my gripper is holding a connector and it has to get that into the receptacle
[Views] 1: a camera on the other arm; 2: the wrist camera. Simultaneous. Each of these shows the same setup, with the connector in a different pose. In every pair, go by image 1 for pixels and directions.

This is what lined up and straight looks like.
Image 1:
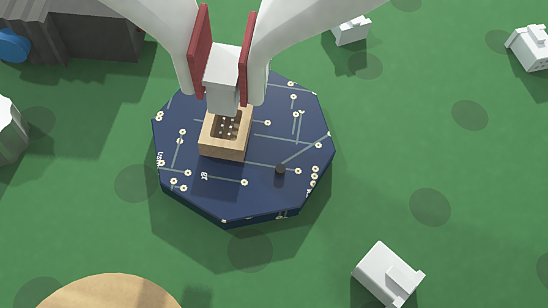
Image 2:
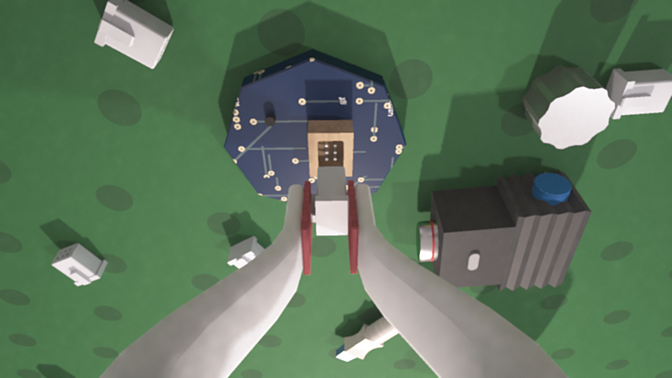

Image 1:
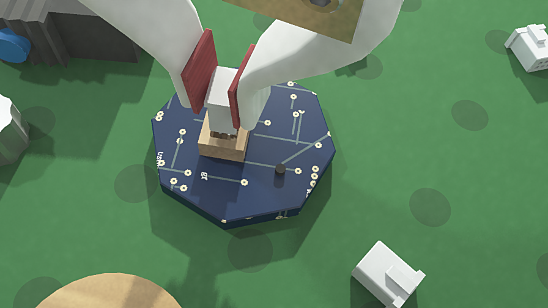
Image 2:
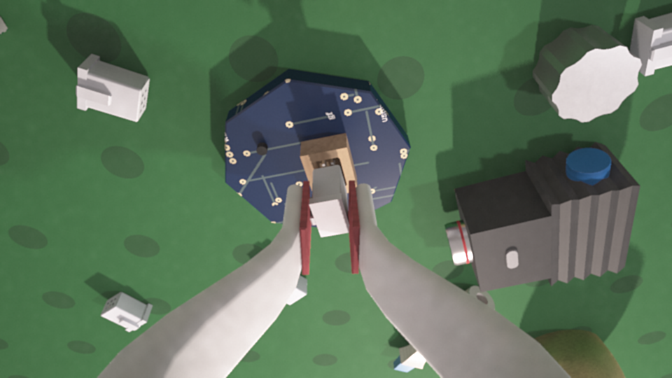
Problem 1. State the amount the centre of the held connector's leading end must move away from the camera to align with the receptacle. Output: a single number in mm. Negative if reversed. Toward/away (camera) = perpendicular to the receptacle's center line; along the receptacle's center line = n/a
0

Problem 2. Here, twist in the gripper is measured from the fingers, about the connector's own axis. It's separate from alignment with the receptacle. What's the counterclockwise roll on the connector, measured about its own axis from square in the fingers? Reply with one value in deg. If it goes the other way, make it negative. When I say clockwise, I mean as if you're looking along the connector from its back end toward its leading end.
+13

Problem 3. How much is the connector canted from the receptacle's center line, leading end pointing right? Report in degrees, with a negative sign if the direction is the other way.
0

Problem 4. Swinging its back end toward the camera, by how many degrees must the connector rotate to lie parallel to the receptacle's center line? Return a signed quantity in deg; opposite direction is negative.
0
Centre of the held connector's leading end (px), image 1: x=226, y=117
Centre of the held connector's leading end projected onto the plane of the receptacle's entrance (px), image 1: x=226, y=123
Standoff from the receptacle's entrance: 3 mm

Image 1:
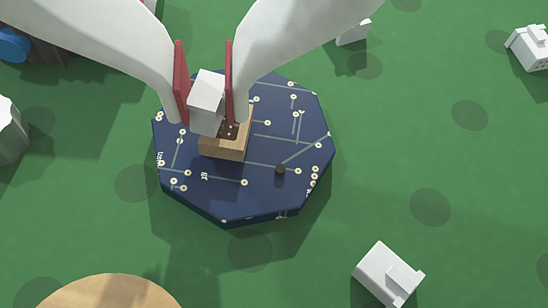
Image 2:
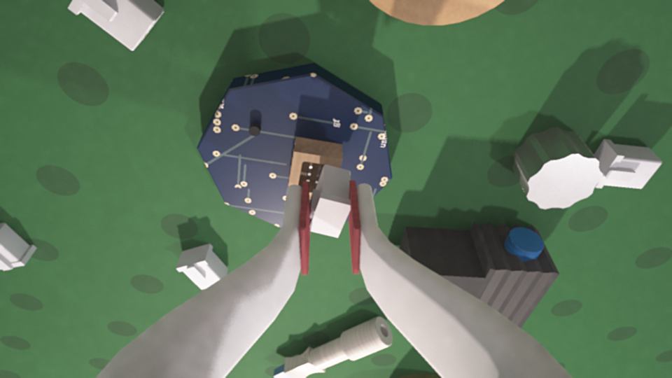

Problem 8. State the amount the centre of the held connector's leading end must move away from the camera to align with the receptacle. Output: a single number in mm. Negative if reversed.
-1

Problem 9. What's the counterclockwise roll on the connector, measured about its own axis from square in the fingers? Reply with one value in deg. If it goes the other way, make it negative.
-16

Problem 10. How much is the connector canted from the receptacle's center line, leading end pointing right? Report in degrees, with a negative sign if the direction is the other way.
-3
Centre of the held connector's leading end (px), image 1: x=208, y=120
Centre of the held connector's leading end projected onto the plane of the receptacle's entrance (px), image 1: x=208, y=121
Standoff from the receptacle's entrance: 0 mm

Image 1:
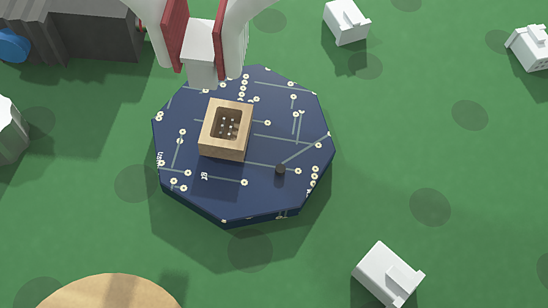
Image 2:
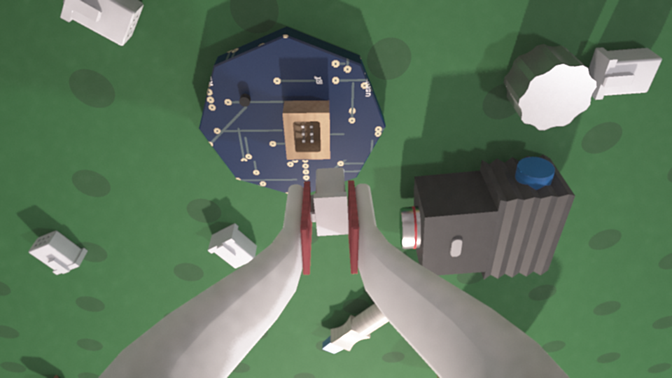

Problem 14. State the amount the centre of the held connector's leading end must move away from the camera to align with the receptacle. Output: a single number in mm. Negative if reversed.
-8

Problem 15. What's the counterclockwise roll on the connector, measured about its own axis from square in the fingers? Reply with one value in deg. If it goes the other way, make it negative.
+3

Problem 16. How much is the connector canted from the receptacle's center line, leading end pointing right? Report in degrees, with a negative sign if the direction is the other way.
+2

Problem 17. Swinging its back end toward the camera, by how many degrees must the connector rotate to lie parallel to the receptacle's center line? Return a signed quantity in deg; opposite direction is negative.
-6
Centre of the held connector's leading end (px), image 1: x=206, y=72
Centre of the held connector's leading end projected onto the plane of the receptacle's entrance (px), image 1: x=208, y=101
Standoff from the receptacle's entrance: 13 mm
